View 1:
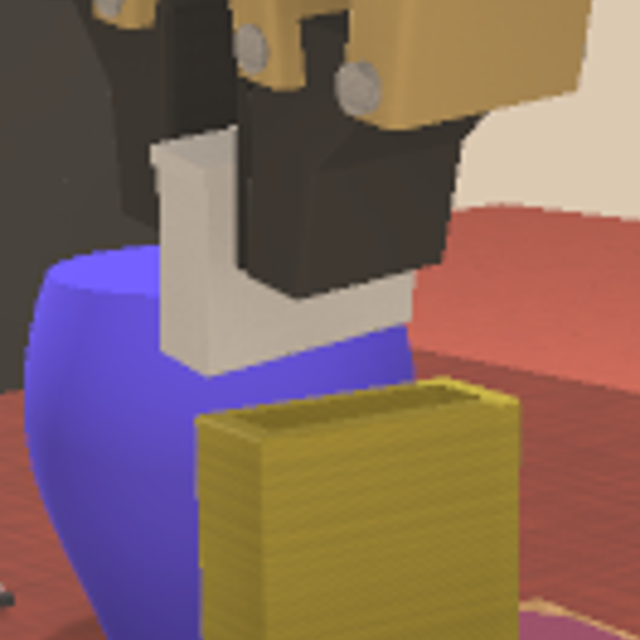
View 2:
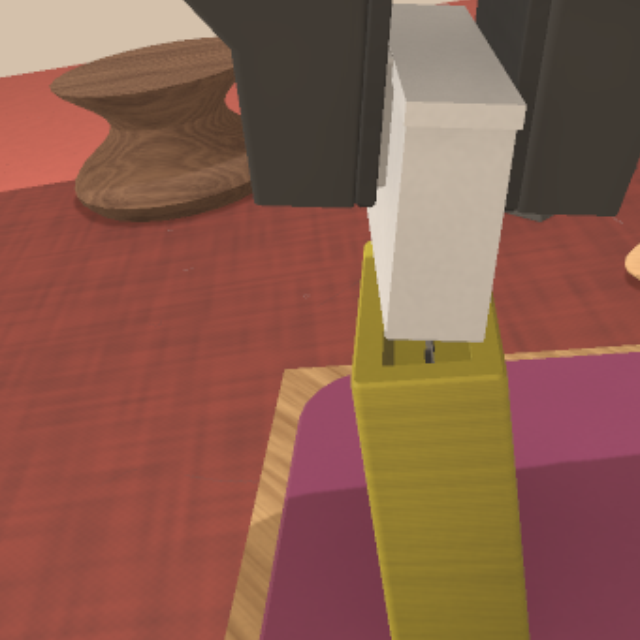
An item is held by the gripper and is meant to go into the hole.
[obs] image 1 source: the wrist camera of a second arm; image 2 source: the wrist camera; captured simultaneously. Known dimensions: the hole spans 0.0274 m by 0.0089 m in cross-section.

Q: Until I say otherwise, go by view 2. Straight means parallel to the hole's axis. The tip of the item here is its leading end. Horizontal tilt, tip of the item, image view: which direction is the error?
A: Left

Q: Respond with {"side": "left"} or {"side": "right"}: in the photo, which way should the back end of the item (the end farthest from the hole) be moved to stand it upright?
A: {"side": "left"}

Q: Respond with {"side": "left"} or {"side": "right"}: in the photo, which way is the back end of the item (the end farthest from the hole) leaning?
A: {"side": "right"}

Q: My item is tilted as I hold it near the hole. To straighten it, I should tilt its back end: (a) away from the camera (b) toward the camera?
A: a

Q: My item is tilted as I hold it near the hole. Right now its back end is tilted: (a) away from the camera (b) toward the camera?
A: b

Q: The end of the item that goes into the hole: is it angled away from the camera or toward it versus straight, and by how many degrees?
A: Away from the camera, 5°

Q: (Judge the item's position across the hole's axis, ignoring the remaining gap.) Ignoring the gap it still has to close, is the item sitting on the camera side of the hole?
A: Yes

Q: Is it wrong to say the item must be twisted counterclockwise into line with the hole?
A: Yes
